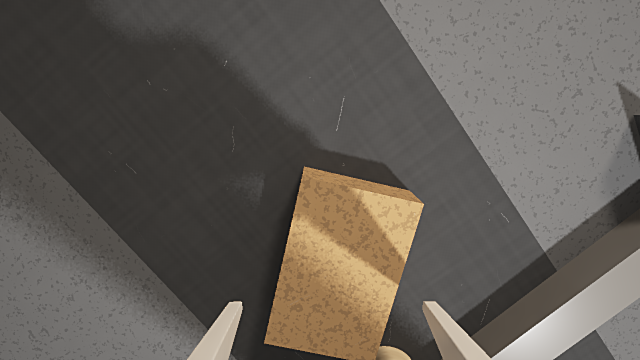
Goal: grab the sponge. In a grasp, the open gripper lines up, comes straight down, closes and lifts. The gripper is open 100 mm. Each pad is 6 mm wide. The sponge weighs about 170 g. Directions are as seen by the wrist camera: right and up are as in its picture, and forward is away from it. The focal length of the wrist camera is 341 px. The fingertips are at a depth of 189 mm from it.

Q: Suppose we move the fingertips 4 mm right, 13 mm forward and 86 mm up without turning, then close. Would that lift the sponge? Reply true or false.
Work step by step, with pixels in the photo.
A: Open fingertips: (254, 152) and (422, 153)
Their height above the table: 7 mm
Way in: clear.
Between the pads: nothing. They close 6 mm to the side of it.
Answer: false

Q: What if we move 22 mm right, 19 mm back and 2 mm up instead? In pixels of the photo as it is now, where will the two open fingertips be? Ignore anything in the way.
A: (277, 314) and (477, 314)

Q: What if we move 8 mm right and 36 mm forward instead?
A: (267, 286) and (418, 285)

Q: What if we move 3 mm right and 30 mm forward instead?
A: (258, 288) and (414, 288)

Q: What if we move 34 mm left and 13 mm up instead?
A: (180, 282) and (361, 282)
